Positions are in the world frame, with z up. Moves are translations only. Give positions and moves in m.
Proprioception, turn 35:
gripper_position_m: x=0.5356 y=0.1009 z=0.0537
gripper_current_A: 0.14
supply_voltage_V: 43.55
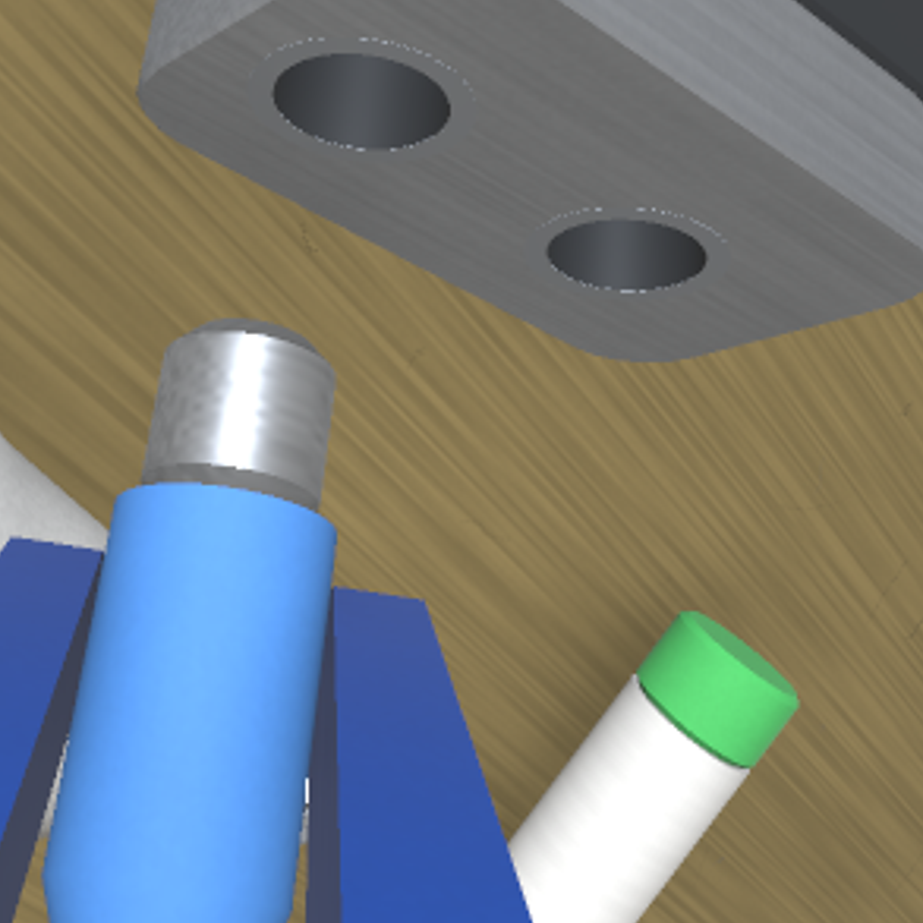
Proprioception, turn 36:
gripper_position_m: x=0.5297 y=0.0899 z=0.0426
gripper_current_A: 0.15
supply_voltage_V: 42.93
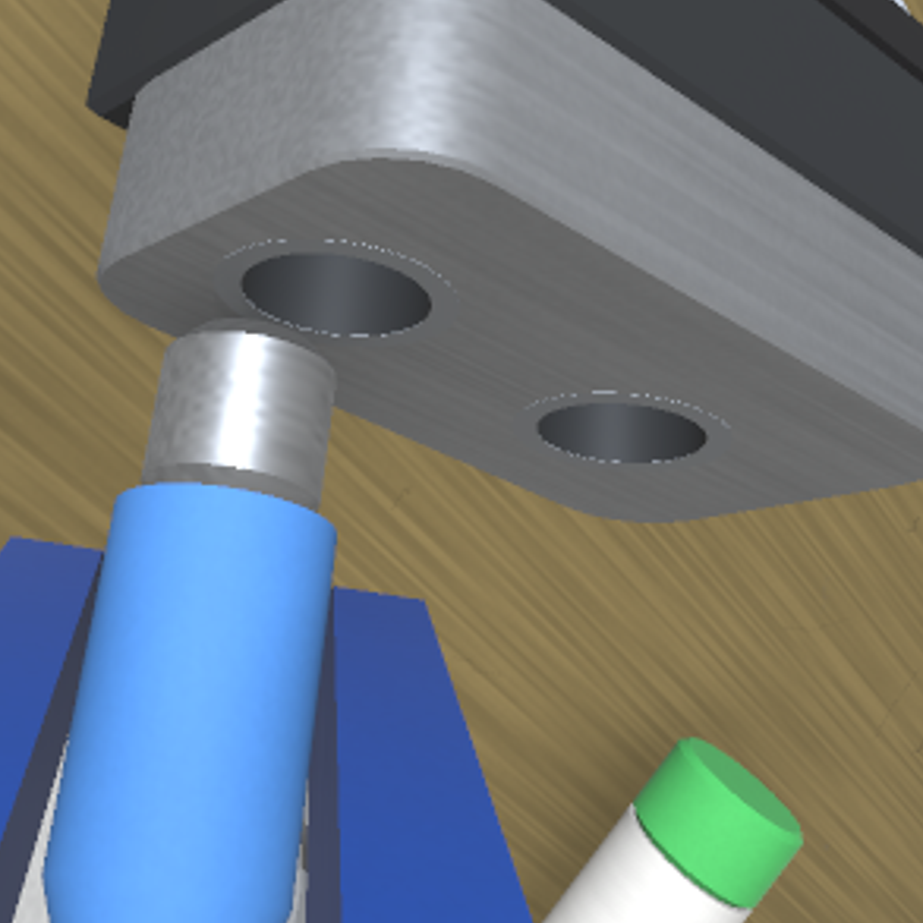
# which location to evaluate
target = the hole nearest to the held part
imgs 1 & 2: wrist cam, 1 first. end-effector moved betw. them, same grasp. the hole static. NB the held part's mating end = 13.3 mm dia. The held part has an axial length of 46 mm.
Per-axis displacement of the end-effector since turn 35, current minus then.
x=-0.0059 y=-0.0110 z=-0.0111
